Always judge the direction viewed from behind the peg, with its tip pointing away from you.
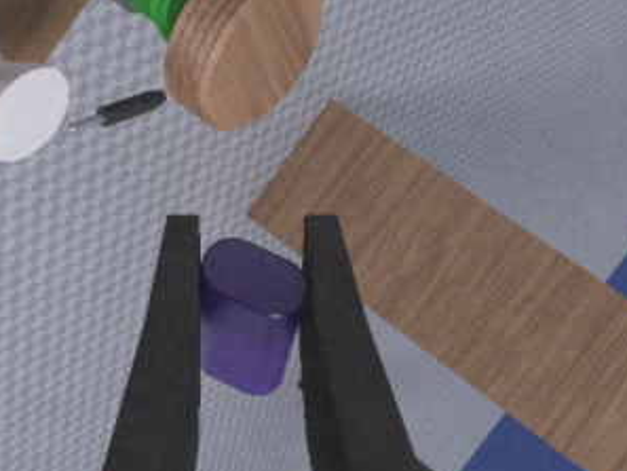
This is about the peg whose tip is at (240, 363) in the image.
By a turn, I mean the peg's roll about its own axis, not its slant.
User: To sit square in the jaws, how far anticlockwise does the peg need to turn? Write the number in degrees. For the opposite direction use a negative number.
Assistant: 26

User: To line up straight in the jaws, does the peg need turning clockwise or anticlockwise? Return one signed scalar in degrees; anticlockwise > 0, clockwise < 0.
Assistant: 26
